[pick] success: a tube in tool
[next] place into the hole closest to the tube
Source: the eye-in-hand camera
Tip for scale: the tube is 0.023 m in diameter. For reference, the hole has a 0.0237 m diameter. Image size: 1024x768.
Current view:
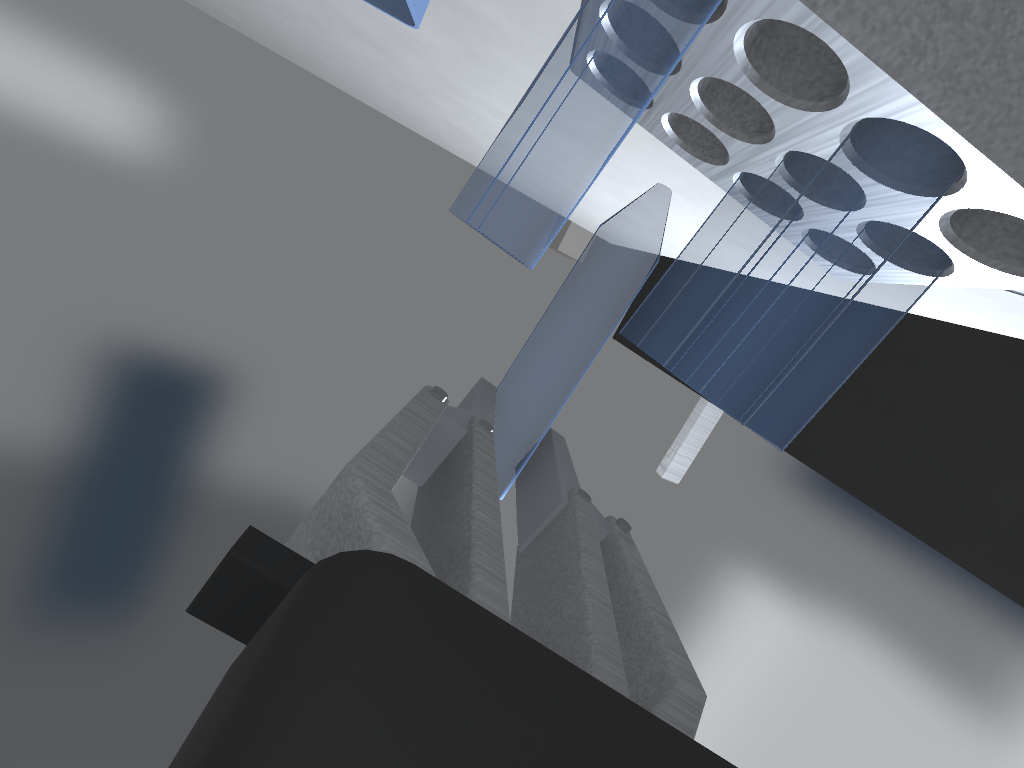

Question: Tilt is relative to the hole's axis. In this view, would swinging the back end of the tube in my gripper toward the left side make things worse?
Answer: No
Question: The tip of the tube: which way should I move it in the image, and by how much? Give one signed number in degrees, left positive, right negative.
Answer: -4°
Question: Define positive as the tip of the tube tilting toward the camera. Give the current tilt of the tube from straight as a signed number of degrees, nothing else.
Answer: -3
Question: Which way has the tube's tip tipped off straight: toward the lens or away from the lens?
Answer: Away from the lens, by 3°.
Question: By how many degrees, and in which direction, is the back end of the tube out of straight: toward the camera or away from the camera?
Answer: 3°, toward the camera
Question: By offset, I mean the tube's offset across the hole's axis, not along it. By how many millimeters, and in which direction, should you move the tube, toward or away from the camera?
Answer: 5 mm away from the camera
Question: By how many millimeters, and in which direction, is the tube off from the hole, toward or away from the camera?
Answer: 5 mm toward the camera
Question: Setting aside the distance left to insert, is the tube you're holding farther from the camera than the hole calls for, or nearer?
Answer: Nearer
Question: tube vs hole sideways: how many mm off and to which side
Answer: 1 mm, right
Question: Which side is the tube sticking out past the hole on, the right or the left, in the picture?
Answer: right
